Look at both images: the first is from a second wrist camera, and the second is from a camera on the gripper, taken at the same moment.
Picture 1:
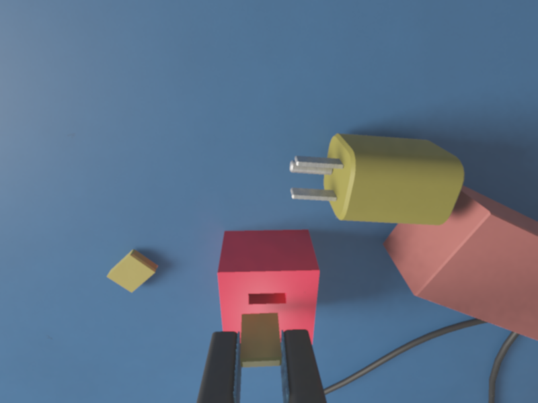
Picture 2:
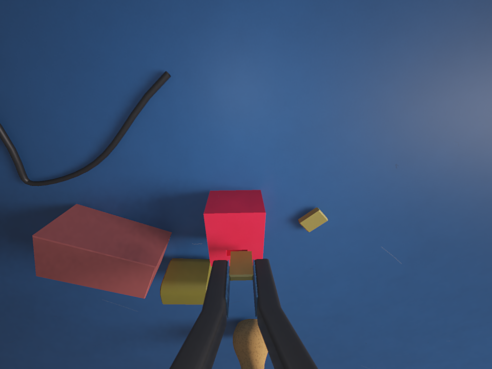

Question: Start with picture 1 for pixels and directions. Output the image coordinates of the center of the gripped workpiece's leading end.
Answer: [259, 315]
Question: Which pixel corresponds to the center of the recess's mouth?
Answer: [267, 298]
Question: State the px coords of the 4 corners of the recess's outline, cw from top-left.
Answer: [248, 293], [286, 292], [286, 303], [248, 304]
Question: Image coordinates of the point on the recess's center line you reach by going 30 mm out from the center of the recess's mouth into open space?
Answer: [270, 365]
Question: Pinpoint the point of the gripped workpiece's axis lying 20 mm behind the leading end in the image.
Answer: [261, 362]
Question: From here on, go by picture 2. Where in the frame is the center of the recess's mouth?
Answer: [236, 252]
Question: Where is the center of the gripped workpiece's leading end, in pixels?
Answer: [241, 252]
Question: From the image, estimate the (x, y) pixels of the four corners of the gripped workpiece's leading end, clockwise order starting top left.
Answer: [232, 251], [250, 251], [250, 254], [232, 254]
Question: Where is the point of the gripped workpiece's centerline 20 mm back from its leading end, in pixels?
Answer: [241, 277]
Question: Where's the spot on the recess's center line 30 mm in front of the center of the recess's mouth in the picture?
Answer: [236, 293]
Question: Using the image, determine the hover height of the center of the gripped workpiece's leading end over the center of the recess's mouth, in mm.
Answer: 4.6 mm
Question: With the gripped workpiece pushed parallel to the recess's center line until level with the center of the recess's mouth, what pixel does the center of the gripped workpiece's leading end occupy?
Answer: [241, 247]
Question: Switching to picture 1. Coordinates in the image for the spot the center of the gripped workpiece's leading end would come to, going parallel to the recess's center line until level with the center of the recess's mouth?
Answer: [259, 307]
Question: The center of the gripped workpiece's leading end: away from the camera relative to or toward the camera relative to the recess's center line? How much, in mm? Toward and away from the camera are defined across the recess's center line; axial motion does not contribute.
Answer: away, 4.8 mm
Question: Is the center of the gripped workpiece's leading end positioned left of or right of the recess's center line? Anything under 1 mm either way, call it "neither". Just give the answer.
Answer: left
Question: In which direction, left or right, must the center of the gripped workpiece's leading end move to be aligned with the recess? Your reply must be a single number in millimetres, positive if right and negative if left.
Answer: 3.4
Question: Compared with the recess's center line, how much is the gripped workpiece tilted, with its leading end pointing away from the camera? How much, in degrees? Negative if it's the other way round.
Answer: -3
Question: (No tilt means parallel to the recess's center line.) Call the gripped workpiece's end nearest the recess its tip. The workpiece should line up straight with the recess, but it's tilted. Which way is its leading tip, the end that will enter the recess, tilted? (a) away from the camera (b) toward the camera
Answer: b
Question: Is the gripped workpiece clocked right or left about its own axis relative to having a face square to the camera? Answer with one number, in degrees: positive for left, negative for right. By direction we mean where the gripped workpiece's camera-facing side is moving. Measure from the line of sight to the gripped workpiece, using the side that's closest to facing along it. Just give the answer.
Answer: -1
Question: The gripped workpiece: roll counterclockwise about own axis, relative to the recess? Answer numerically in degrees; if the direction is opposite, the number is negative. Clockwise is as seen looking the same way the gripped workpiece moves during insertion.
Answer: 0
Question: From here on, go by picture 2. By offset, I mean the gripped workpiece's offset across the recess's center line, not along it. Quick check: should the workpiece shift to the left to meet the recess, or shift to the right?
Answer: It should shift to the left.
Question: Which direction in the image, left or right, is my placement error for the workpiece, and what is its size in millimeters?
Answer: Right, 3.2 mm
